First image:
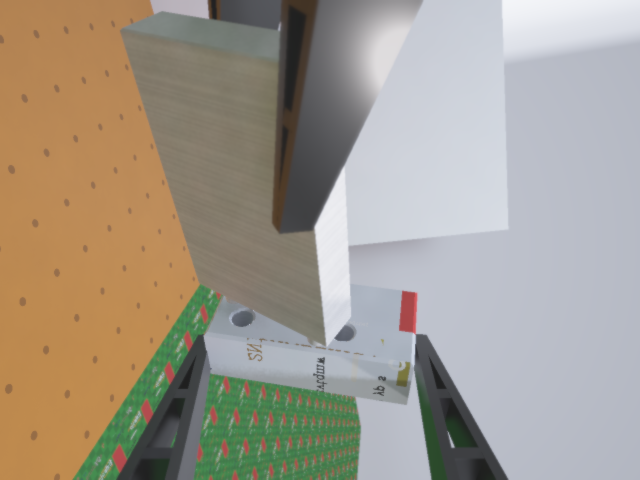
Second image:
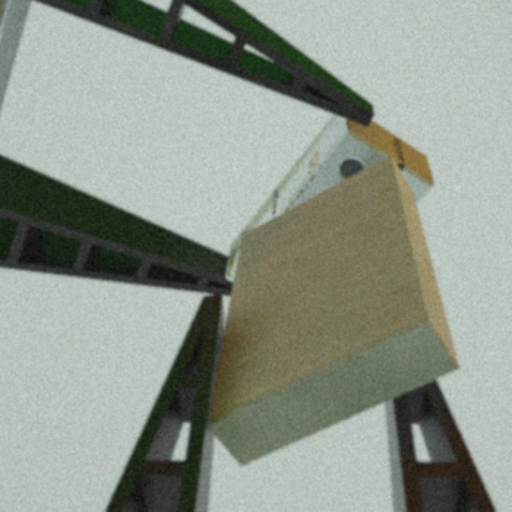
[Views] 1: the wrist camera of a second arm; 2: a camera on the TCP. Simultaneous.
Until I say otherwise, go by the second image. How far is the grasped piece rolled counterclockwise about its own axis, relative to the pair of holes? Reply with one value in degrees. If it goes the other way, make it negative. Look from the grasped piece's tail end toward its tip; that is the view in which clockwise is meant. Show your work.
Across its tip, its midline runs from (270, 230) to (384, 169)
Matched to the pair of holes, that would run from (289, 247) to (366, 150)
So it's rolled about 24° clockwise
So: -24
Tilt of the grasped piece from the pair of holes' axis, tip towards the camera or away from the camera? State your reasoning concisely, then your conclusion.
If it were straight, the grasped piece would be seen about 31° from end-on
It's seen about 25° from end-on
Its tail end leans 31 - 25 = 6° towards the camera, so its tip points away from the camera
So: away
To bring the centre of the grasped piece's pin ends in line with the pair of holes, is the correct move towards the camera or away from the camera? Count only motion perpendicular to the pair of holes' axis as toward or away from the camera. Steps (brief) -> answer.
The second image: tip at (326, 200), pair of holes at (319, 209)
The first image: tip at (274, 317), pair of holes at (291, 324)
Let g be the gap along the axis, d the offset away from the second image's camera, and s the offset to the right in the second image
s ≈ 1.8 mm
In the second image it looks -2.0 mm out along the axis: 0.52 g + 0.85 d - 0.01 s = -2.0
In the first image it looks -4.3 mm across the axis (right is positive): 0.92 d - 0.4 s = -4.3
Solving: g = 2.5 mm, d = -3.9 mm
So: away
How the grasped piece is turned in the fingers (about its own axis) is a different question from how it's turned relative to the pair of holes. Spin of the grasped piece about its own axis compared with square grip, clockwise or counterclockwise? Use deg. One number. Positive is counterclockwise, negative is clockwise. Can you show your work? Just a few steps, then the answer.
Across its tip, its midline runs from (270, 230) to (384, 169)
Square in the fingers, that would run from (261, 199) to (392, 201)
So it's rolled about 31° counterclockwise
So: 31
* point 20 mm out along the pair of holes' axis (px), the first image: (290, 265)
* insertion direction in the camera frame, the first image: [0.00, 0.79, 0.62]
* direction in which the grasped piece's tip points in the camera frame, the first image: [0.08, 0.75, 0.66]
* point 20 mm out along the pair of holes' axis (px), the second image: (320, 255)
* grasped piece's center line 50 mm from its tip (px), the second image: (328, 318)
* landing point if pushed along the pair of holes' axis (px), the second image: (326, 195)
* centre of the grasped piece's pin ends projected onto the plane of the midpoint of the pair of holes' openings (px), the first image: (275, 324)
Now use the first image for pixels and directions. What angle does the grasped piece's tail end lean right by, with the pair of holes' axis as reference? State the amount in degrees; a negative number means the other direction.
-5
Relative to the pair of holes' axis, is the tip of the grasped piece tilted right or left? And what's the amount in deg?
right, 5°
